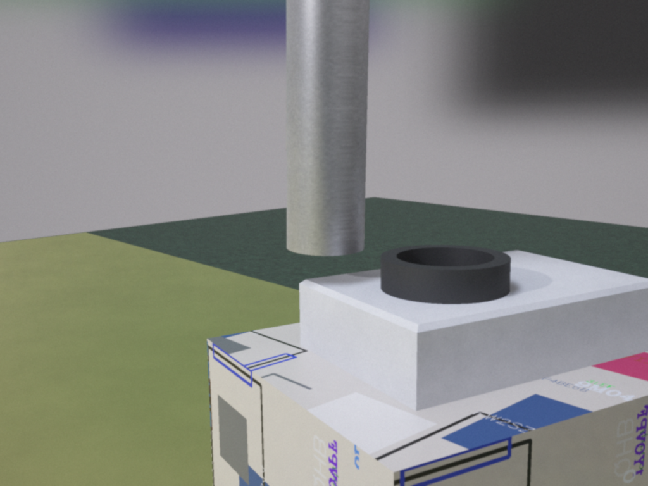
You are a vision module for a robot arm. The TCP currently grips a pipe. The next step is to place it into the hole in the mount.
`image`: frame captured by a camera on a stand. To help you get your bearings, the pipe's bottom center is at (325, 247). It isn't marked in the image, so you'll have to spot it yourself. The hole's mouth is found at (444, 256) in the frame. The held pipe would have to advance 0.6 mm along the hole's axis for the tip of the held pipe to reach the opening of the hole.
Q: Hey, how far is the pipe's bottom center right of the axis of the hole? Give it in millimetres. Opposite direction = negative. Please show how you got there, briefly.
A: Bottom at (325, 247), hole at (444, 256)
Gap along the axis ≈ 0.6 mm
Pushed straight in, it lands at (325, 249)
Its miss has a component of 119.5 px left
Scale that way ≈ 3.26 px/mm
Offset = 119.5 / 3.26 = 36.7 mm
Final answer: -36.7

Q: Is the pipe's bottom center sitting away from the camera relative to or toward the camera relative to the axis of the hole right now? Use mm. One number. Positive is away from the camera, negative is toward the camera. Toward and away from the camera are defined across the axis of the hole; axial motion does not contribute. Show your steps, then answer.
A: Bottom at (325, 247), hole at (444, 256)
Gap along the axis ≈ 0.6 mm
Pushed straight in, it lands at (325, 249)
Its miss has a component of 6.8 px away from the camera
Scale that way ≈ 0.62 px/mm
Offset = 6.8 / 0.62 = 11.0 mm
Final answer: +11.0

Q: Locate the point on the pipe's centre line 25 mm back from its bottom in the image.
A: (326, 168)

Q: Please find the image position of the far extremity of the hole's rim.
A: (441, 247)

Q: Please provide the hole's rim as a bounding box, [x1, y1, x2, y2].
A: [396, 247, 494, 266]

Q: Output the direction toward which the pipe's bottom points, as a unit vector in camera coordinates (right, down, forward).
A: [-0.01, 0.98, 0.21]

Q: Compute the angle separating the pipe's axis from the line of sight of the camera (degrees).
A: 78

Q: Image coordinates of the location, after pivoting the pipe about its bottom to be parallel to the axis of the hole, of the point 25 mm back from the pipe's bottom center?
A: (324, 168)

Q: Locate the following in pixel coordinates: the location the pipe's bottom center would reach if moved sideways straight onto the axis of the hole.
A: (445, 254)
